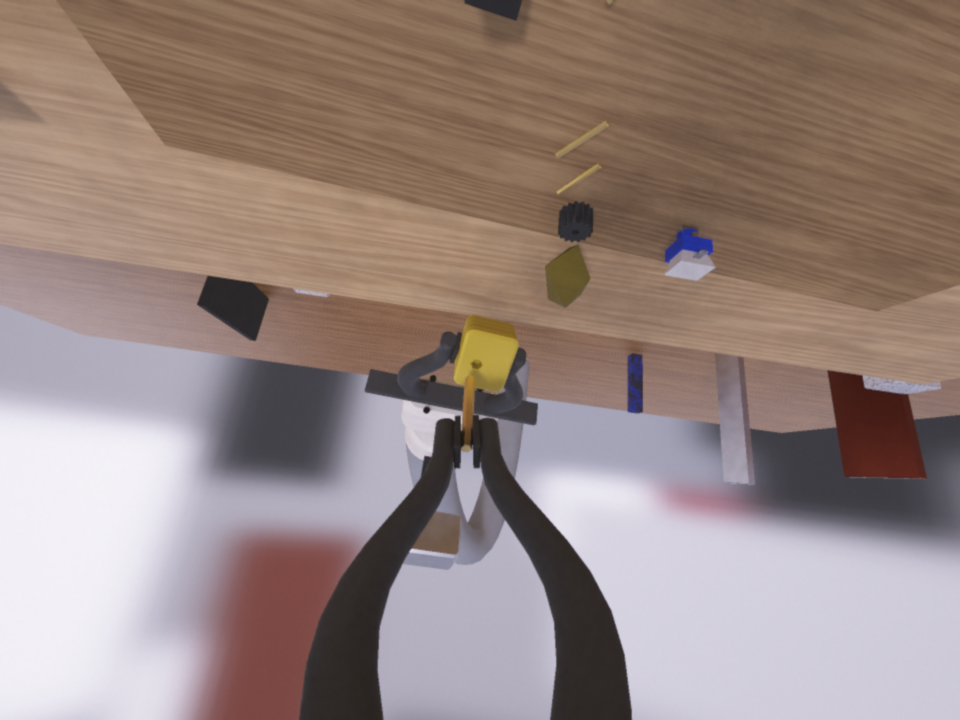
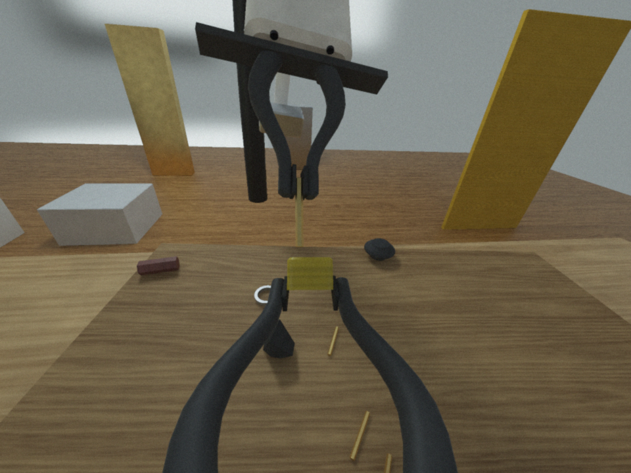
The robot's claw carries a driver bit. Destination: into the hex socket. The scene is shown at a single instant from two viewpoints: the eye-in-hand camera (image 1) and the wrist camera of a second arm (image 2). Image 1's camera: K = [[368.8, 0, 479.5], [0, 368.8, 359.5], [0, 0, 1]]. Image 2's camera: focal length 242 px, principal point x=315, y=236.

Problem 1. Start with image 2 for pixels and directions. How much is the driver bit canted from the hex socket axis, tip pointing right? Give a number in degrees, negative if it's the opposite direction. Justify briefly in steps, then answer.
Tip at x=299, y=246
30 mm back along its center line: x=299, y=191
If it were straight, that would be at x=299, y=193
The difference has a component of 0.5 px left
At about 1.82 px/mm, that's 0.5 / 1.82 = 0.3 mm
Its tail end leans asin(0.3 / 30) = 1° that way, so its tip points right
Final answer: 1

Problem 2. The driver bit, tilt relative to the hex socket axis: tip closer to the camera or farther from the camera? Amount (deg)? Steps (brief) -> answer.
Tip at x=299, y=246
30 mm back along its center line: x=299, y=191
If it were straight, that would be at x=299, y=193
The difference has a component of 1.9 px closer to the camera
At about 0.64 px/mm, that's 1.9 / 0.64 = 3.0 mm
Its tail end leans asin(3.0 / 30) = 6° that way, so its tip points farther from the camera
Final answer: farther, 6°

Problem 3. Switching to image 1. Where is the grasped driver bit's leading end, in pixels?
x=470, y=378

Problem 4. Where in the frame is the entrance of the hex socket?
x=476, y=365

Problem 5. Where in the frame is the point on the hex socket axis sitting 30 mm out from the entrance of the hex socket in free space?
x=477, y=408

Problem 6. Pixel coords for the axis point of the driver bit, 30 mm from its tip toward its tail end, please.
x=467, y=432

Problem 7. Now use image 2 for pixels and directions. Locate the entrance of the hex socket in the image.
x=303, y=259

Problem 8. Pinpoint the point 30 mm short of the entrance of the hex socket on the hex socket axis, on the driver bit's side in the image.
x=303, y=206

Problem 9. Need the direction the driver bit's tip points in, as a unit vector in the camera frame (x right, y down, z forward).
[0.01, 1.00, -0.08]

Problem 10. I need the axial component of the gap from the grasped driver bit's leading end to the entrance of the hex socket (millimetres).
6.3 mm

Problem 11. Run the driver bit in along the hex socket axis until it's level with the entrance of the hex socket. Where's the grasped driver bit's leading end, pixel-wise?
x=299, y=258

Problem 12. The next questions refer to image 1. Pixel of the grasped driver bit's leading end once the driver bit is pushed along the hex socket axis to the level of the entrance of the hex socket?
x=470, y=370

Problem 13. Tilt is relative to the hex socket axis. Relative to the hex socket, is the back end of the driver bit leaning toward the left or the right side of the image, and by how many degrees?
Toward the left side, 2 degrees

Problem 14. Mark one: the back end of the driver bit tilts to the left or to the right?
left

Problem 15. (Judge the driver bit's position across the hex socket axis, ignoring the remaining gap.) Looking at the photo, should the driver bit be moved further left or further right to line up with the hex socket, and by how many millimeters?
Further right, 2.9 mm

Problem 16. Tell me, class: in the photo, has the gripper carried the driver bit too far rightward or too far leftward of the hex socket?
It has carried it too far leftward.
